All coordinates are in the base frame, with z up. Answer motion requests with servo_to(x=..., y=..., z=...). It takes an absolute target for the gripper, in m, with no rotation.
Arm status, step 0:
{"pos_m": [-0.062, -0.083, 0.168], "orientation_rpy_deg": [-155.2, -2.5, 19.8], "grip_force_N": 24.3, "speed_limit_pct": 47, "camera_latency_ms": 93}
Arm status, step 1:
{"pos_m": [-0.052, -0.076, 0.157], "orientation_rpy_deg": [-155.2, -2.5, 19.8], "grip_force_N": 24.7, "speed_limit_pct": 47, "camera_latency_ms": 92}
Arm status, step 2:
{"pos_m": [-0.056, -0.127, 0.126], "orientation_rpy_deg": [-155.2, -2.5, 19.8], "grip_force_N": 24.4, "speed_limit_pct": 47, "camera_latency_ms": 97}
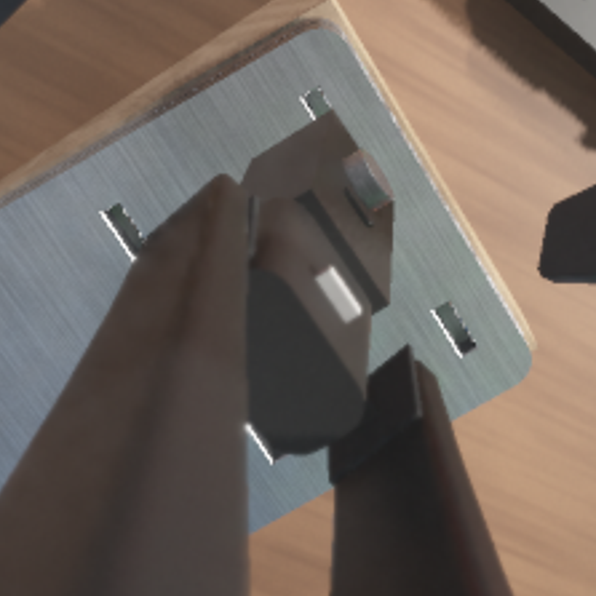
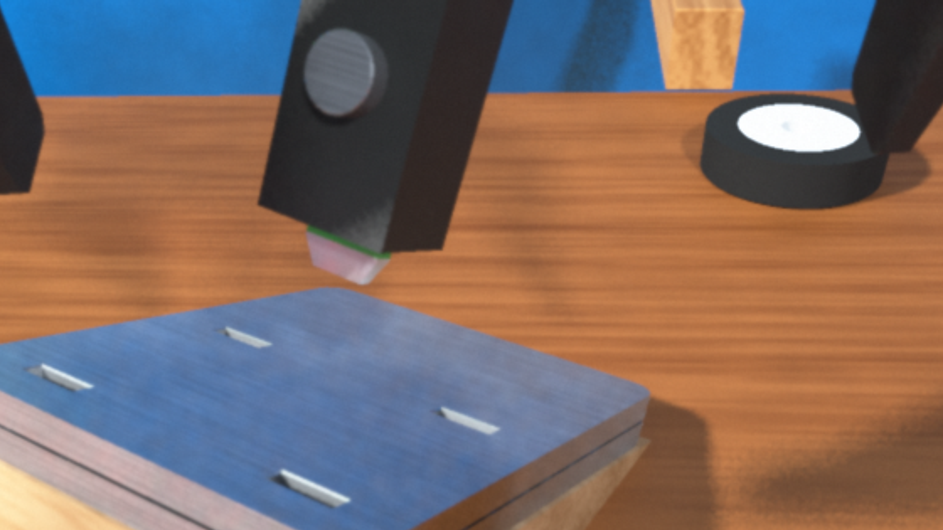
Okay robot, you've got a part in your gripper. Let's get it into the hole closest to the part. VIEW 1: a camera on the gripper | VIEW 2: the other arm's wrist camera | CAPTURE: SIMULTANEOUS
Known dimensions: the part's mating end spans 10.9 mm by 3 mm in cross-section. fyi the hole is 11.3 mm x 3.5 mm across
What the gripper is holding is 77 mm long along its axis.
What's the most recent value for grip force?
24.4 N
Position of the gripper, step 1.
[-0.052, -0.076, 0.157]
